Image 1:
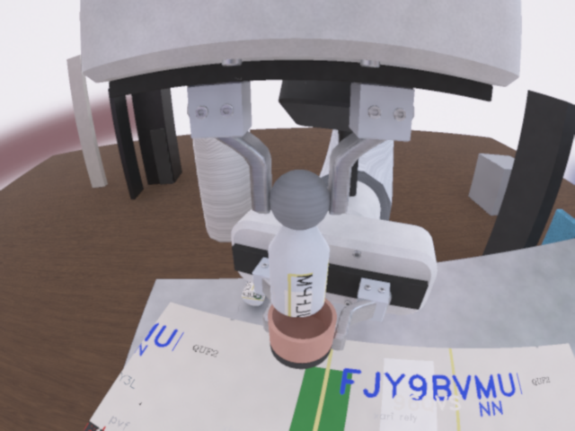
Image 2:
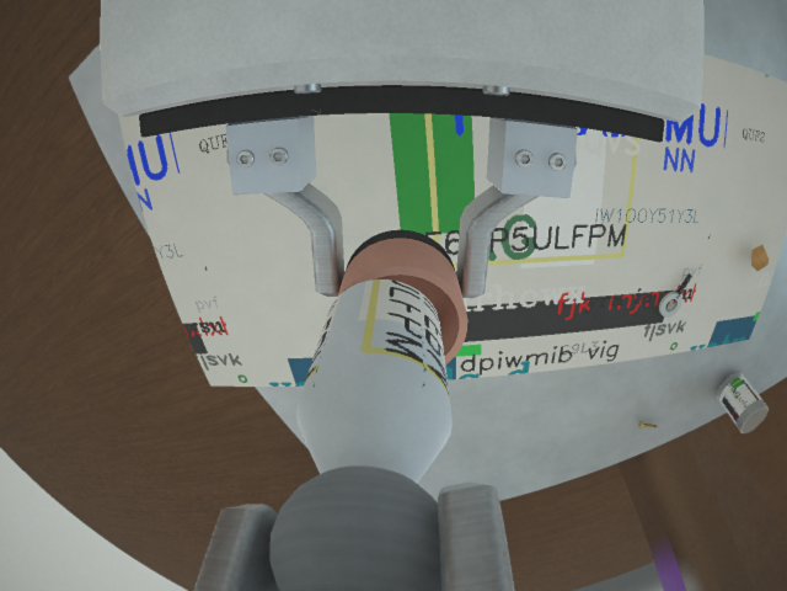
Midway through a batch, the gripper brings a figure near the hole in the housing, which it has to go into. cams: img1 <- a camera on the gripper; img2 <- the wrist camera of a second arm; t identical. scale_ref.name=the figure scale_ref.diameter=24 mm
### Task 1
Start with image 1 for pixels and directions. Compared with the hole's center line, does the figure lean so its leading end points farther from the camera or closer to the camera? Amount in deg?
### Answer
Closer, 1°
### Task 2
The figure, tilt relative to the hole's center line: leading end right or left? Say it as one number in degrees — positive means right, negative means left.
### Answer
0
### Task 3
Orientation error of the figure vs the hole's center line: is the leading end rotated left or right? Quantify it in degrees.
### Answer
0°
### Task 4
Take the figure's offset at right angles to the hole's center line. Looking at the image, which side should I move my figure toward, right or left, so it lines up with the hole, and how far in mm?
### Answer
Right, 2.3 mm
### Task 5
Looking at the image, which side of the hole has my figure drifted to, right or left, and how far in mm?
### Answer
Left, 2.3 mm
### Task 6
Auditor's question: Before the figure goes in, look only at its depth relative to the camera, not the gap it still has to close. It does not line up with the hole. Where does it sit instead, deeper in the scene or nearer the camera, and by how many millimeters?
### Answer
Deeper in the scene, 4.7 mm
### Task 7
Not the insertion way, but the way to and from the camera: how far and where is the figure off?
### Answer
4.7 mm too far from the camera
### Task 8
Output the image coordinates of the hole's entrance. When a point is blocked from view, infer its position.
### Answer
(302, 315)
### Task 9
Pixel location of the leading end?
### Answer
(297, 298)
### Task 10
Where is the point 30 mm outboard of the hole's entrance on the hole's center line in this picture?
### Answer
(304, 264)
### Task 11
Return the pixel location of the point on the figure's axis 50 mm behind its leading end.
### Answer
(299, 194)
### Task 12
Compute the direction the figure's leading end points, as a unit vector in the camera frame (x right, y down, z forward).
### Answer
[0.01, 0.88, 0.47]
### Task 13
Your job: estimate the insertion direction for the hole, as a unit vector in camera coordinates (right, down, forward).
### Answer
[0.00, 0.87, 0.49]
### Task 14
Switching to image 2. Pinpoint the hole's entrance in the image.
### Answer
(399, 328)
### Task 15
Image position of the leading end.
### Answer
(383, 329)
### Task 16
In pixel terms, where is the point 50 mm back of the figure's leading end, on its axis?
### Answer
(360, 566)
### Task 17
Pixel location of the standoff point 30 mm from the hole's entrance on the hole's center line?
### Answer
(398, 428)
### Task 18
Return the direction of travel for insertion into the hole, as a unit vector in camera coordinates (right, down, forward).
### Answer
[0.02, -0.49, 0.87]
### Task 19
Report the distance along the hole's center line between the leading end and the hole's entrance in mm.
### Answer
6.3 mm
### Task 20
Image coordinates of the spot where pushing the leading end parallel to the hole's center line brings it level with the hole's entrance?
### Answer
(384, 313)
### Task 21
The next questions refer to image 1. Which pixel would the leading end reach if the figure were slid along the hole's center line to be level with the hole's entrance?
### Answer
(297, 307)
